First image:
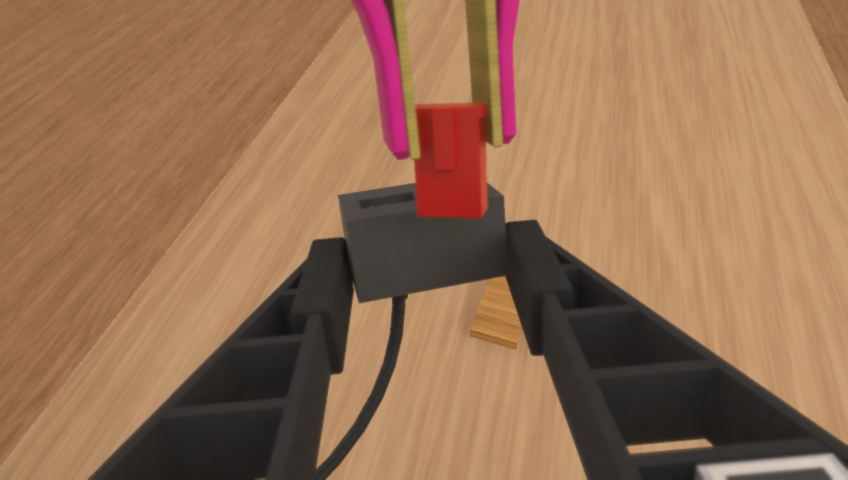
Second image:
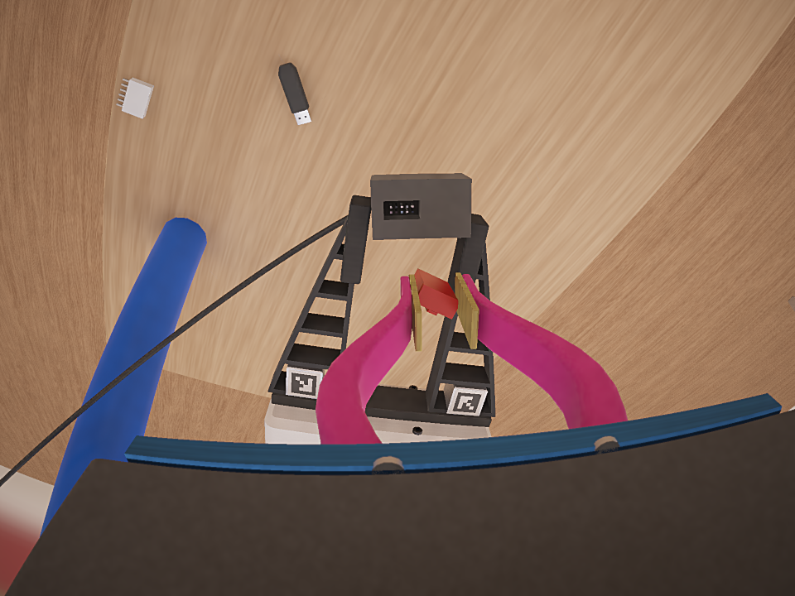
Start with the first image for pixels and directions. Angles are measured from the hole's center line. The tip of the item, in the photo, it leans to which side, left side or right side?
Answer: left

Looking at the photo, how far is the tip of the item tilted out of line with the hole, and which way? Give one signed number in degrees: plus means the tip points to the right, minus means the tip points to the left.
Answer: -3°

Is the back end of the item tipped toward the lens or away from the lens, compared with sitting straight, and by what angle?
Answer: Away from the lens, 2°

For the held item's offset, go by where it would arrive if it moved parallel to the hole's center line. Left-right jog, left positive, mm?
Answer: 14.0 mm

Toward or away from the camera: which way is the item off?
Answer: Toward the camera

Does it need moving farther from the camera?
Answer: Yes.
